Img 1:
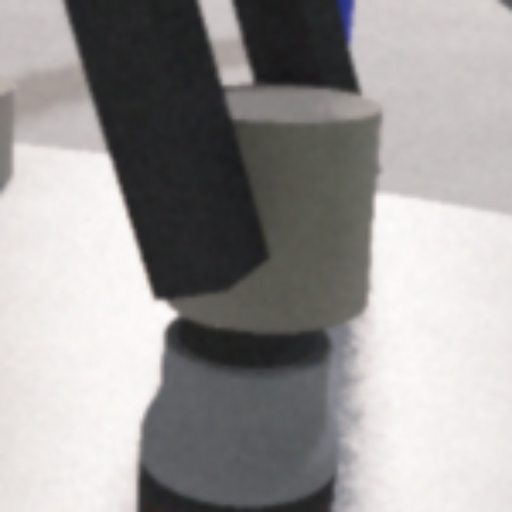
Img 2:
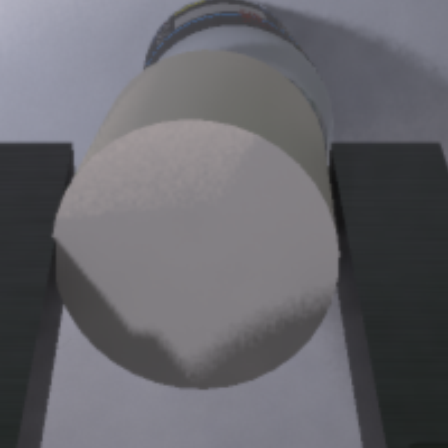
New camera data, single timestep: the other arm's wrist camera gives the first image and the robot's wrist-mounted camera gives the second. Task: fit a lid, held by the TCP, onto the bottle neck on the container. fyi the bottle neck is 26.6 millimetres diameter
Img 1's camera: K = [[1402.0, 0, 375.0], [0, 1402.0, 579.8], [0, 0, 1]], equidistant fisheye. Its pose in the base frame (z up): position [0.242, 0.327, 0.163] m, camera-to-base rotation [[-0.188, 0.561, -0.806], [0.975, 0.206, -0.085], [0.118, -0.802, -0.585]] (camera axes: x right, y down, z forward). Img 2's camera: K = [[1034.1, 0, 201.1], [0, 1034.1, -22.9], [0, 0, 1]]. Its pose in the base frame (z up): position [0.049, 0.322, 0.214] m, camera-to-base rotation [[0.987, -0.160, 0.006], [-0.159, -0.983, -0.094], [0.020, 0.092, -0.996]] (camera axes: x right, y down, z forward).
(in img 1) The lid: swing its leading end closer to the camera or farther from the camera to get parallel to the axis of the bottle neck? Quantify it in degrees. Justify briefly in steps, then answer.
If it were straight, the lid would be seen about 65° from end-on
It's seen about 72° from end-on
Its tail end leans 72 - 65 = 7° farther from the camera, so its leading end points closer to the camera
Answer: 7° farther
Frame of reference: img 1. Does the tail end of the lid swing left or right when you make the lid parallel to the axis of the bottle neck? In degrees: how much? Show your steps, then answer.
Leading end at (265, 299)
30 mm back along its center line: (274, 110)
If it were straight, that would be at (283, 116)
The difference has a component of 9.2 px left
At about 6.76 px/mm, that's 9.2 / 6.76 = 1.4 mm
Its tail end leans asin(1.4 / 30) = 3° that way, so its leading end points right
Answer: 3° right
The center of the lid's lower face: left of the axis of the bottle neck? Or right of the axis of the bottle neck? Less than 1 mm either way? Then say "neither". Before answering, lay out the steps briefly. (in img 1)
Leading end at (265, 299), bottle neck at (247, 335)
Gap along the axis ≈ 4.8 mm
Pushed straight on, it lands at (263, 326)
Its miss has a component of 14.7 px right
Scale that way ≈ 6.39 px/mm
Offset = 14.7 / 6.39 = 2.3 mm
Answer: Right
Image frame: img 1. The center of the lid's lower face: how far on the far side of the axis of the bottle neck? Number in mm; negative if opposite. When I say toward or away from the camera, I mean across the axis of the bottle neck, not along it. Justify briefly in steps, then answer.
Img 1: leading end at (265, 299), bottle neck at (247, 335)
Img 2: leading end at (211, 159), bottle neck at (240, 155)
Let g be the gap along the axis, d the offset away from img 1's camera, and s the offset to the right in img 1
s ≈ 2.3 mm
In img 1 it looks 6.0 mm out along the axis: 0.9 g + 0.45 d = 6.0
In img 2 it looks -4.1 mm across the axis (right is positive): -0.99 d - 0.17 s = -4.1
Solving: g = 4.8 mm, d = 3.7 mm
Answer: 3.7
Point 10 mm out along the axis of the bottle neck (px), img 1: (252, 277)
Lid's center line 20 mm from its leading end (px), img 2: (201, 216)
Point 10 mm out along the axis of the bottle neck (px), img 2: (244, 174)
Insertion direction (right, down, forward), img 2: [-0.02, -0.09, 1.00]
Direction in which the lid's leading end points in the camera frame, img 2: [0.07, -0.18, 0.98]
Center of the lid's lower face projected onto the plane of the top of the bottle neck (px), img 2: (210, 150)
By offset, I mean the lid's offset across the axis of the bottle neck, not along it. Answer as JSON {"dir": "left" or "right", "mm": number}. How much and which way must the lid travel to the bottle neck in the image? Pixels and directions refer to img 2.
{"dir": "right", "mm": 4.2}
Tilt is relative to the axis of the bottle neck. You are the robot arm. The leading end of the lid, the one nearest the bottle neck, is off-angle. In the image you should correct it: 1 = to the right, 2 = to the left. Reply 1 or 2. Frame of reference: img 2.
2
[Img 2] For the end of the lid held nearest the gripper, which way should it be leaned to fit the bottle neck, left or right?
right
